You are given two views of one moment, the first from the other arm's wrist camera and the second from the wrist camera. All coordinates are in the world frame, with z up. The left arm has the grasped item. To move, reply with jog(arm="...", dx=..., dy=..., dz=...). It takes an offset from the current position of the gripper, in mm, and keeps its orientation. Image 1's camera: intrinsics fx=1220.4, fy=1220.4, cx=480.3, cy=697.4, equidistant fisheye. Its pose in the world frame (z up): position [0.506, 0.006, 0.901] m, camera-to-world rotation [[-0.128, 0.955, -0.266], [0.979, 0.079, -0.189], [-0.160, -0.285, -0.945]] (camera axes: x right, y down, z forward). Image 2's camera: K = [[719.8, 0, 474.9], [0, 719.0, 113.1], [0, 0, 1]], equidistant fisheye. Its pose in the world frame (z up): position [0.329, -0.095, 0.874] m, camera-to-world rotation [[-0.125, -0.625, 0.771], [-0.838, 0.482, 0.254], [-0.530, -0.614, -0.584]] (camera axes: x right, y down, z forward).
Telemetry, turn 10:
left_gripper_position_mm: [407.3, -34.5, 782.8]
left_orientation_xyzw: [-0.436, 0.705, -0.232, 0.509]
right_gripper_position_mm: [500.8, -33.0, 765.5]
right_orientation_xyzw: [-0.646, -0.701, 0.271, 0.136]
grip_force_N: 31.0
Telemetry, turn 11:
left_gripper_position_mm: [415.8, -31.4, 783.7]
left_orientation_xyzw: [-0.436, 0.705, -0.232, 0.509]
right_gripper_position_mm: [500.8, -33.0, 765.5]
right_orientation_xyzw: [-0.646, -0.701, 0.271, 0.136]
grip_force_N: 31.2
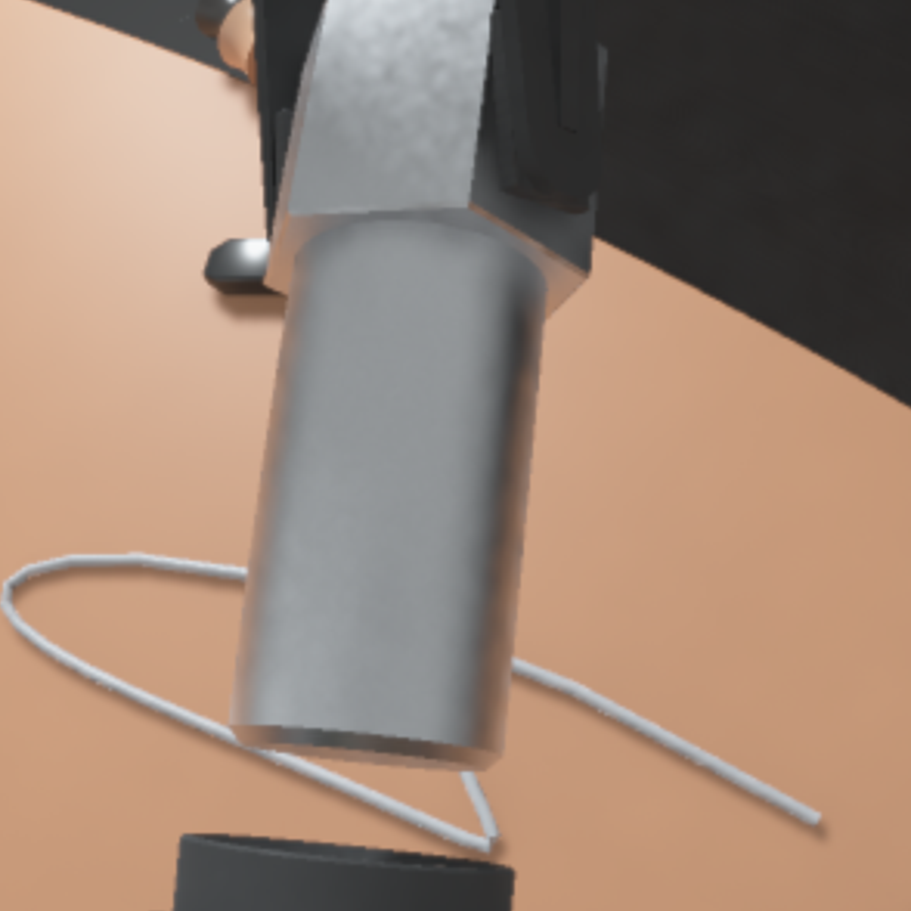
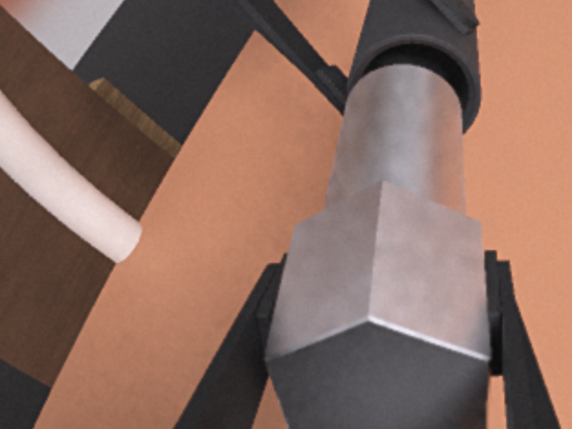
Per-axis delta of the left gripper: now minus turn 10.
[8.5, 3.1, 0.9]

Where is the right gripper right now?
[500.8, -33.0, 765.5]

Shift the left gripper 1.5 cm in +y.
jog(arm="left", dx=0.0, dy=15.0, dz=0.0)
